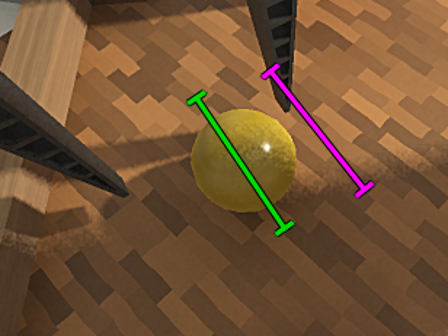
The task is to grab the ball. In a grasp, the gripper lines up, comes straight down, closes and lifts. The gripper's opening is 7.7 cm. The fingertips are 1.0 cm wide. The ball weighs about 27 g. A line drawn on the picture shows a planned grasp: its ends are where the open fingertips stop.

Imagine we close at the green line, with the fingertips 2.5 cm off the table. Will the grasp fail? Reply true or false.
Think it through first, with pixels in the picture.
Open fingertips: [196, 97] and [284, 228]
Way in: clear.
The fingers overlap it by 1.9 cm from their tips.
Width at the pads: 4.3 cm
Once gripped, the pads press on it about 10° from head-on.
Weight: about 27 g
Center of mass: [245, 161], 0.2 cm horizontally from the middle of where it's gripped
The pads can hold that.
Answer: false
